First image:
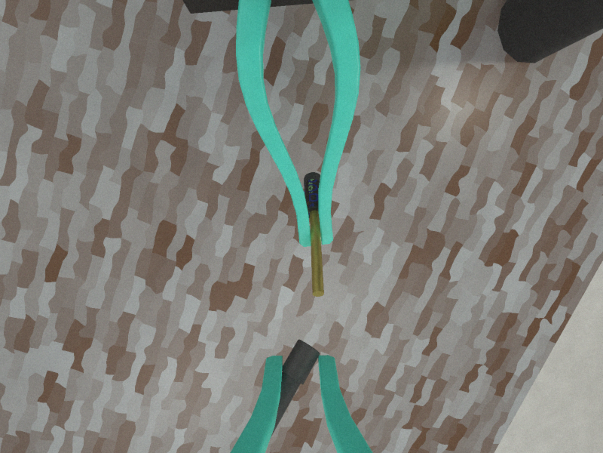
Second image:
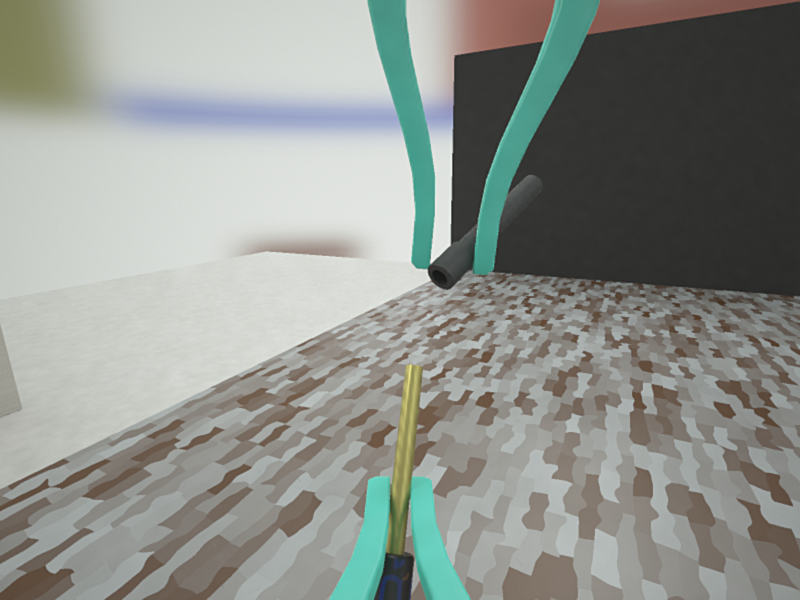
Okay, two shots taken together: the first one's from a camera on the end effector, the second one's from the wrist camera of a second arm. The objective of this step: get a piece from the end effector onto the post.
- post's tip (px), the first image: x=318, y=294
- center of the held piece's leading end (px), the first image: x=309, y=346
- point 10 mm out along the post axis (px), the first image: x=319, y=314
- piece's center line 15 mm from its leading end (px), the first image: x=288, y=382
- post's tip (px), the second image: x=414, y=367
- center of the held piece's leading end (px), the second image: x=439, y=277
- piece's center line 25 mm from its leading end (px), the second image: x=482, y=235
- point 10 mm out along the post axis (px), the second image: x=417, y=336
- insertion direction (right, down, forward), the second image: [-0.12, 0.91, -0.40]
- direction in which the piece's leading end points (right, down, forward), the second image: [-0.63, 0.61, -0.47]
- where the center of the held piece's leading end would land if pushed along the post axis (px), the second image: x=431, y=360
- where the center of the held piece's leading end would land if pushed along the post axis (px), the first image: x=307, y=284

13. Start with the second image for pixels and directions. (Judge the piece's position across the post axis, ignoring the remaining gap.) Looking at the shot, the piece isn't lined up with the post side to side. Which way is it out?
Right

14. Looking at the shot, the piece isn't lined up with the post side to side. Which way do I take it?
Left

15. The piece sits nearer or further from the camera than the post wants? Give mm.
Nearer, 9.2 mm.

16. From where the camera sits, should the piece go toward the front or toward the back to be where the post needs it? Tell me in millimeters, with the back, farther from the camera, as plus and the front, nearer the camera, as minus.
+9.2 mm

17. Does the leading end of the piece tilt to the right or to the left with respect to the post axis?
left

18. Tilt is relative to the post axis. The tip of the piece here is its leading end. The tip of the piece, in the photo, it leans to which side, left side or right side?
left

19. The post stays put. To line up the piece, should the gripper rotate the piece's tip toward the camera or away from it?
Rotate the tip 13.9° away from the camera.

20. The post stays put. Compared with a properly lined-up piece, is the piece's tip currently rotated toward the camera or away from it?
The tip is rotated 13.9° toward the camera.
